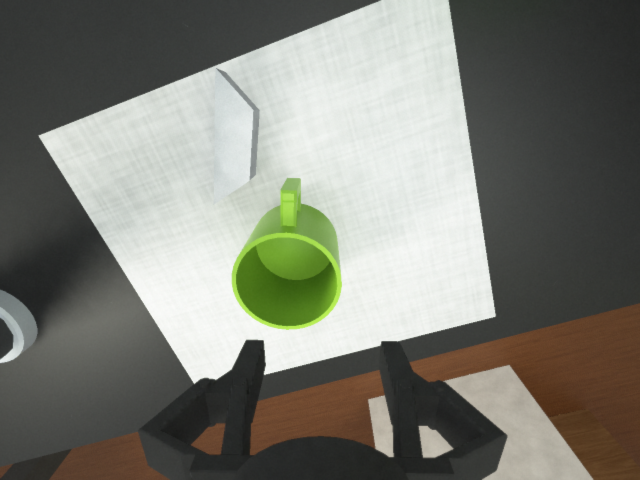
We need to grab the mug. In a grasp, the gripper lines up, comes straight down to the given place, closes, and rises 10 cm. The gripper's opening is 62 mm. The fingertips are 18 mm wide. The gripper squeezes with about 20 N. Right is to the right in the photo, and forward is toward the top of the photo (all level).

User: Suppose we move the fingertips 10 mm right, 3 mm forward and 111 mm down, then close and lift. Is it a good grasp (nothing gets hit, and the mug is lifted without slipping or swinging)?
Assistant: Yes

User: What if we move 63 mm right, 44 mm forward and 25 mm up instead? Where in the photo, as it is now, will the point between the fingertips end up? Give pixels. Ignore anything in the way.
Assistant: (474, 314)

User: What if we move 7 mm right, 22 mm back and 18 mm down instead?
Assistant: (333, 362)

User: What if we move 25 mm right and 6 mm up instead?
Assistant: (369, 363)

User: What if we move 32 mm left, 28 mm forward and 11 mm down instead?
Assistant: (262, 298)

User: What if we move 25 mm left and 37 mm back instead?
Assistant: (279, 403)

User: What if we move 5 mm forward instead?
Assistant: (322, 346)

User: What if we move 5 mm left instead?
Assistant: (312, 353)

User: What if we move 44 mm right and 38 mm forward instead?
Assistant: (412, 294)
